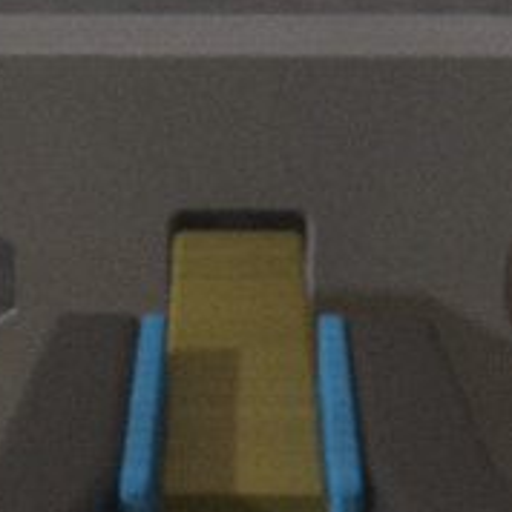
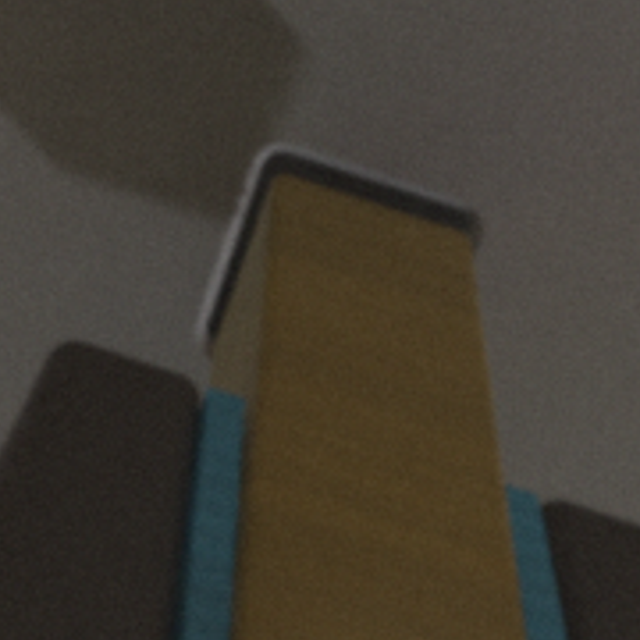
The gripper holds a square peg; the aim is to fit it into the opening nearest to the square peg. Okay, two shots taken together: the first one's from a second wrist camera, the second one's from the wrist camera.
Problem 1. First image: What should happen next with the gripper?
It's lined up and straight, so slide it straight in.
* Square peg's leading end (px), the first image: (238, 293)
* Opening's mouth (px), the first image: (240, 279)
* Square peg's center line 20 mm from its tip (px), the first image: (239, 372)
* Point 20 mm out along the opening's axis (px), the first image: (240, 357)
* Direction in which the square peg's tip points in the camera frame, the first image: [0.01, -0.37, 0.93]
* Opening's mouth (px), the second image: (337, 282)
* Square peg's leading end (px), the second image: (341, 298)
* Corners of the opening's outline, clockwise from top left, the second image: (267, 147), (478, 216), (406, 414), (199, 346)
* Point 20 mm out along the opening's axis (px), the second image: (338, 415)
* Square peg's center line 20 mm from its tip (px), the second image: (341, 438)
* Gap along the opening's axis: 3.2 mm
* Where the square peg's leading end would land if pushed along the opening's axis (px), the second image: (341, 279)
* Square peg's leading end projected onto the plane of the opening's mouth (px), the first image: (238, 281)
